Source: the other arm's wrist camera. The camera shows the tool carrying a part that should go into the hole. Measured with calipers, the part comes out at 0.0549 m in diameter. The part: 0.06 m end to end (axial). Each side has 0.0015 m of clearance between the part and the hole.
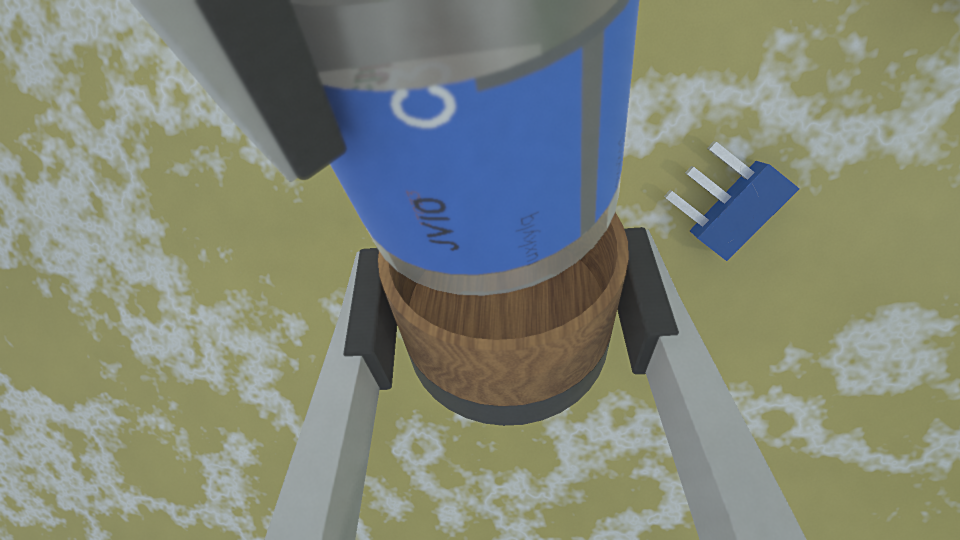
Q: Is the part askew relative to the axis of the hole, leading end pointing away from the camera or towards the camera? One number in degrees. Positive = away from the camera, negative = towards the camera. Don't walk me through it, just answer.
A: 6
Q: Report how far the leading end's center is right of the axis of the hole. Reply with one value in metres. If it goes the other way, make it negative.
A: -0.002
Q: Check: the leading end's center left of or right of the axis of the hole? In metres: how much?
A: 0.002 m left
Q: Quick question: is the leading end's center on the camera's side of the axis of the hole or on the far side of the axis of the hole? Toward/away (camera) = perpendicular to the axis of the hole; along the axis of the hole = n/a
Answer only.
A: Camera's side
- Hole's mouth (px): (500,242)
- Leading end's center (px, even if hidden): (490,193)
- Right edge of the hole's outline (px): (614,233)
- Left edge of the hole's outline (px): (388,251)
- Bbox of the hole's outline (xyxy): [388, 170, 617, 338]
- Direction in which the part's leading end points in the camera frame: [0.17, 0.55, 0.82]
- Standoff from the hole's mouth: 0.019 m
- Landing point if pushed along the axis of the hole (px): (494,251)
